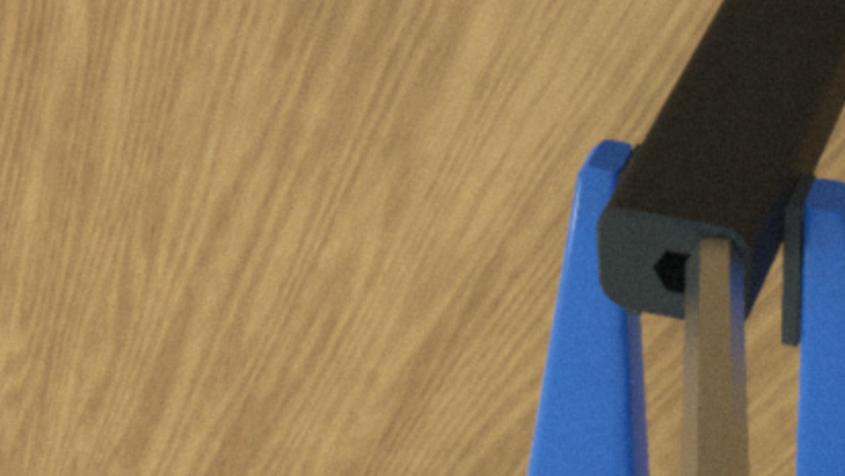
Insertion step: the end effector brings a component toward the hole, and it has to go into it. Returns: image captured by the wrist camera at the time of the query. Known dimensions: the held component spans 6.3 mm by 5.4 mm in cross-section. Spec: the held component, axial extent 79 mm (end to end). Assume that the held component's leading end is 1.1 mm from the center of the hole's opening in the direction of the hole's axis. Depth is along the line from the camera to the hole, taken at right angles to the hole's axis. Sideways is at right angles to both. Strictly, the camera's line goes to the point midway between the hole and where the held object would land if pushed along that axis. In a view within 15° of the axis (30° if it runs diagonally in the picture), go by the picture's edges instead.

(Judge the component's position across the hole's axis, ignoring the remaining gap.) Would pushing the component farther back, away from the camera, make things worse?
No

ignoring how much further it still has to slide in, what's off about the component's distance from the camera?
it's too close

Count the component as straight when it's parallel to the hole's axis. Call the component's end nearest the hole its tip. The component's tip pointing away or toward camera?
away

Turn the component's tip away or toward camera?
toward

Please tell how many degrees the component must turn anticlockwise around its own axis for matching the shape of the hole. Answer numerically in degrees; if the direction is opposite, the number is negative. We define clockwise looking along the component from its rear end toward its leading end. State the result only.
-2

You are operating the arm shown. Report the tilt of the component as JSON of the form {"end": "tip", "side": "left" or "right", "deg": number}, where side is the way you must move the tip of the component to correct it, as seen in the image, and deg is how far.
{"end": "tip", "side": "right", "deg": 10}

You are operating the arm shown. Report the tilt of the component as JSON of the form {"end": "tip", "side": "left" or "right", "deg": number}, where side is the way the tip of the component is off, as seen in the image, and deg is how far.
{"end": "tip", "side": "left", "deg": 10}
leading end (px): x=714, y=260
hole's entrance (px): x=681, y=273
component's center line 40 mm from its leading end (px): x=714, y=432
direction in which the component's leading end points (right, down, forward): [0.00, -0.46, 0.89]
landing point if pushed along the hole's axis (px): x=717, y=254
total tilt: 23 degrees
